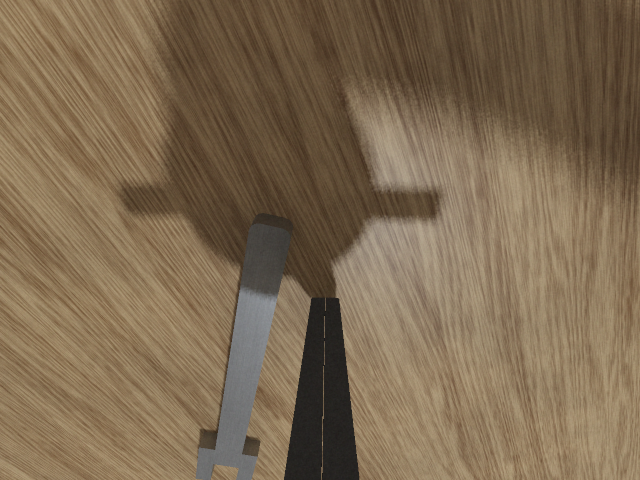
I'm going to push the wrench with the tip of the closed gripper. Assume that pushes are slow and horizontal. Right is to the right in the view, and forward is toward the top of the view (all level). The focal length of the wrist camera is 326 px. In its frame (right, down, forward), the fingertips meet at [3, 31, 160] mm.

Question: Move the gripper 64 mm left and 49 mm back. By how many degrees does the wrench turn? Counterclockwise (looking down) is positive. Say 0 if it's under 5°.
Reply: 21
